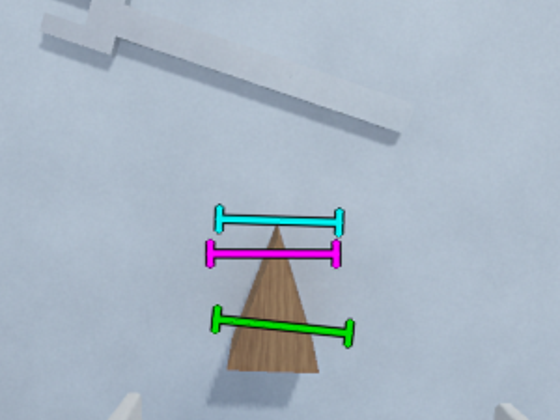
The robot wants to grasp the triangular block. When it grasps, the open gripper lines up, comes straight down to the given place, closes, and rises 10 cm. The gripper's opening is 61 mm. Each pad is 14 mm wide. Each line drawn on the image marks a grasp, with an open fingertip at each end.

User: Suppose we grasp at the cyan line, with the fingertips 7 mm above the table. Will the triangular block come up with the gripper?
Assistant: Yes
